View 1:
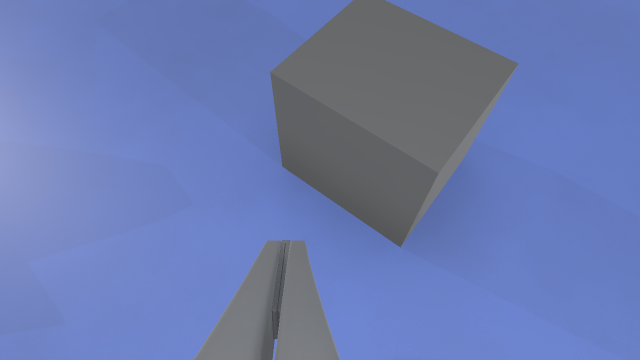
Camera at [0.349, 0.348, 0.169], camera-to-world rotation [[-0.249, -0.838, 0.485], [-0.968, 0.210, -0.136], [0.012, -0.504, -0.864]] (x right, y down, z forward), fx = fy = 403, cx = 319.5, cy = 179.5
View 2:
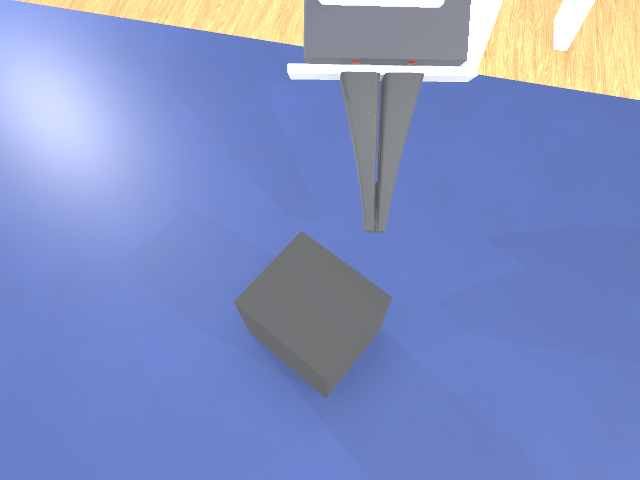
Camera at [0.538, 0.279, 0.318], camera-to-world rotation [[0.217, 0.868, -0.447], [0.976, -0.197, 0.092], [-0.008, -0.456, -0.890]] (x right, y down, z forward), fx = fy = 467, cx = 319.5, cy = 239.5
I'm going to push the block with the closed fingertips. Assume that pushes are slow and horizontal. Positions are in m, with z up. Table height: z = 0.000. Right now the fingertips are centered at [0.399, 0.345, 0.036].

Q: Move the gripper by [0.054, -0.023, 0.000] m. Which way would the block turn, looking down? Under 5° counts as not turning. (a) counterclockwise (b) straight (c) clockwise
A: c
